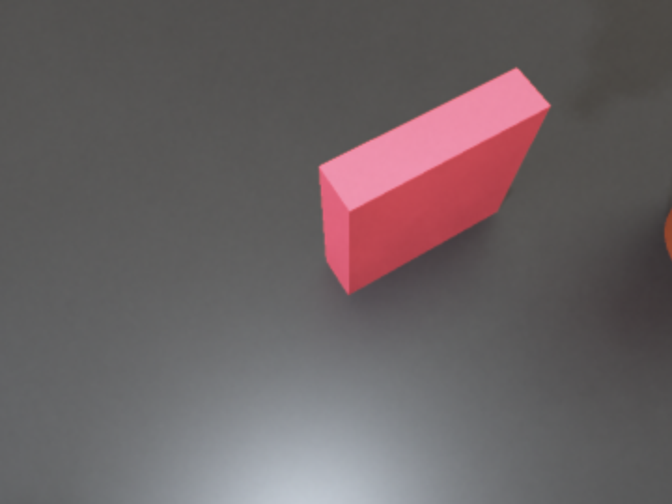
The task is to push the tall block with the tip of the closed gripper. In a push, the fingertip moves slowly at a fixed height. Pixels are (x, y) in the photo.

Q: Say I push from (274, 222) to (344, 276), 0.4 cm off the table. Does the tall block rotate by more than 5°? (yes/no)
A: yes

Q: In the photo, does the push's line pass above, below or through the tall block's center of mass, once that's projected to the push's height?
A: Below it

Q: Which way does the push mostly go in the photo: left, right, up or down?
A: right
